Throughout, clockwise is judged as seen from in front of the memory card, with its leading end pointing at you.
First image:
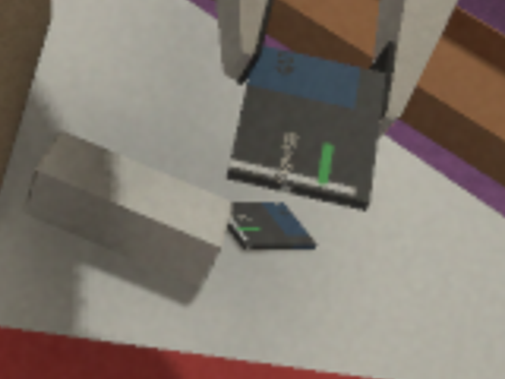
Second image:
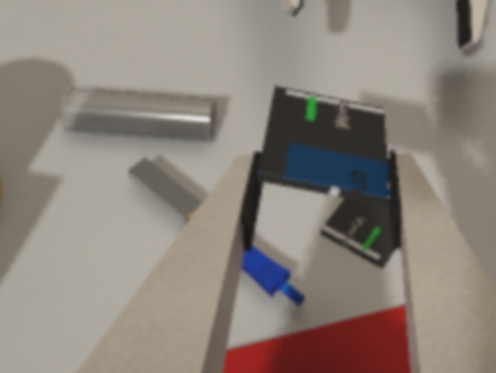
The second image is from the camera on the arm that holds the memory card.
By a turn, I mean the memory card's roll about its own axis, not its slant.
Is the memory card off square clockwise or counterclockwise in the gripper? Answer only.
counterclockwise

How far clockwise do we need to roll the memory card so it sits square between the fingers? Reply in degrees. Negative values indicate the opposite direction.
+14
